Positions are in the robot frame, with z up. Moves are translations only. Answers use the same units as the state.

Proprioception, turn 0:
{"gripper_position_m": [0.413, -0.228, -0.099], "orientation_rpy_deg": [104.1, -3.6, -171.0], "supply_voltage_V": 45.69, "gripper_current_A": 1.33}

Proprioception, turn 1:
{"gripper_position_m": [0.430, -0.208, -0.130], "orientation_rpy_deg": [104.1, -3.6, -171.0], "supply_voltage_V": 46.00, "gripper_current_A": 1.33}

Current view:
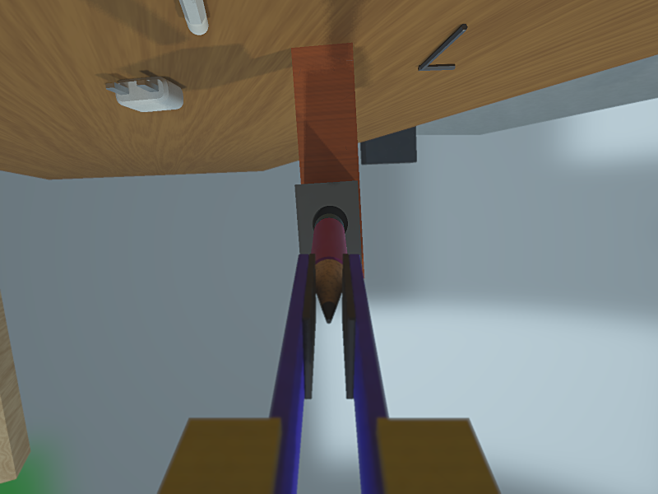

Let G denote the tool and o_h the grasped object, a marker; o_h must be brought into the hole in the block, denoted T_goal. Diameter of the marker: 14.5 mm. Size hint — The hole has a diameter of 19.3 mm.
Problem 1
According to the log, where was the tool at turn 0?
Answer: [0.413, -0.228, -0.099]

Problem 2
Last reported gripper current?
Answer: 1.33 A

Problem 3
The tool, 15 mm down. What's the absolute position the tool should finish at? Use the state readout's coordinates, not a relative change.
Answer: [0.430, -0.208, -0.145]
